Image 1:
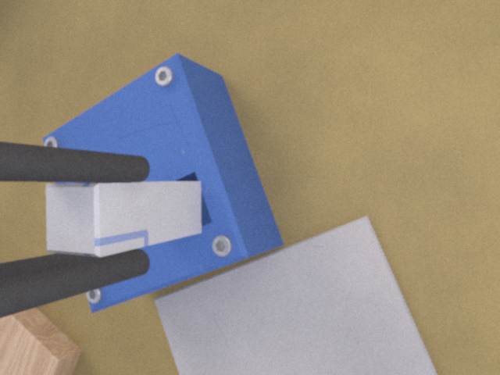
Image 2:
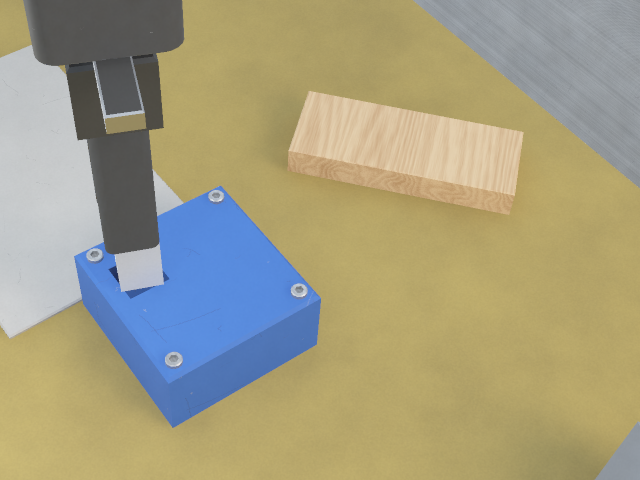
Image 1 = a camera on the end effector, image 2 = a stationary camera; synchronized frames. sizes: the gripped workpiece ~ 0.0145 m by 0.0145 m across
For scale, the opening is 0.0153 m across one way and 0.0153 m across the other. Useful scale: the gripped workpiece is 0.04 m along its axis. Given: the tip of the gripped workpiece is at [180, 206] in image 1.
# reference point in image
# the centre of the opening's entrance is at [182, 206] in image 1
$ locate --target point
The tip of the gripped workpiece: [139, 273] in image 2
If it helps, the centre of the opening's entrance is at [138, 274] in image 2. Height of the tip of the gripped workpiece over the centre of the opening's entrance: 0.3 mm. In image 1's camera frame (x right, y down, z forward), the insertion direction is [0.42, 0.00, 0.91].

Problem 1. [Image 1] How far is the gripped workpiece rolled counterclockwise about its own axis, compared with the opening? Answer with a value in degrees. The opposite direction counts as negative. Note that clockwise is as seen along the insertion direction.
-22
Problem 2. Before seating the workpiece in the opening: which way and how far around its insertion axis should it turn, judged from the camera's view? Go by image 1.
counterclockwise 22°
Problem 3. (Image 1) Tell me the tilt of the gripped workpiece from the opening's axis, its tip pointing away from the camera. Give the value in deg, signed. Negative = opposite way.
0
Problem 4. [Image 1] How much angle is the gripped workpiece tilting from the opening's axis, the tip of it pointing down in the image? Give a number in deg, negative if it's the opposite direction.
-1
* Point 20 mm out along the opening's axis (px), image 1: [136, 209]
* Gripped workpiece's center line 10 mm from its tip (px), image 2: [137, 254]
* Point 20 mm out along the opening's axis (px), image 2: [134, 236]
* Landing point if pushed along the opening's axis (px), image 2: [139, 273]
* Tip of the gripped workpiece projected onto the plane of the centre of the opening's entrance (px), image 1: [181, 206]
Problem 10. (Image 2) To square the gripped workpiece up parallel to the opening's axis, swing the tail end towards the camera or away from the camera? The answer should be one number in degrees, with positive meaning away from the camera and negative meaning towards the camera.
-1
